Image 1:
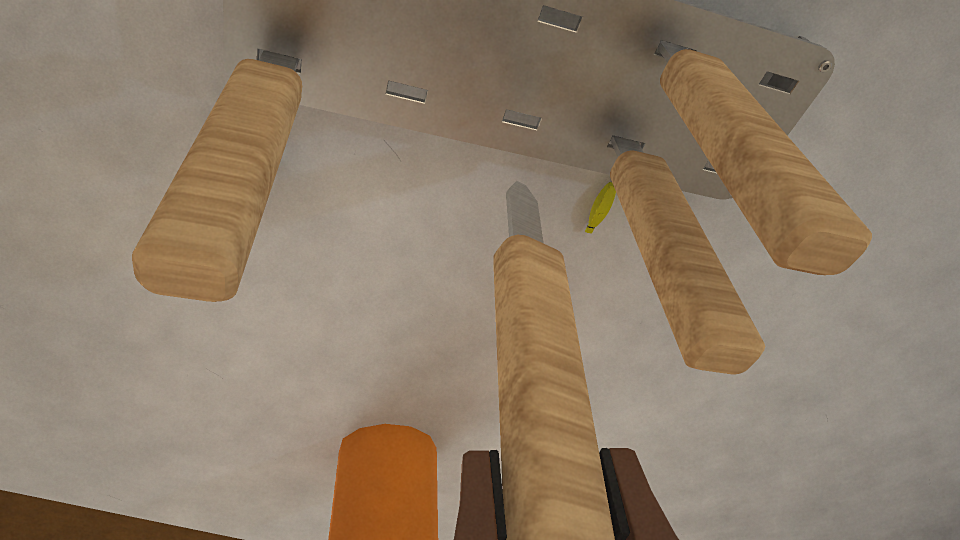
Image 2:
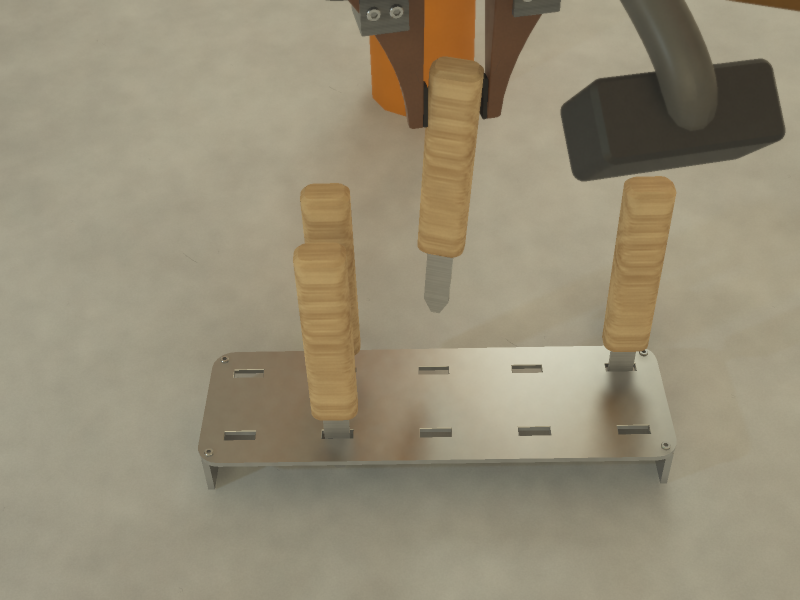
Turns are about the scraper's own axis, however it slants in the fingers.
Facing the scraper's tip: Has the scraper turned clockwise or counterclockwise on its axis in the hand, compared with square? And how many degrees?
25° counterclockwise
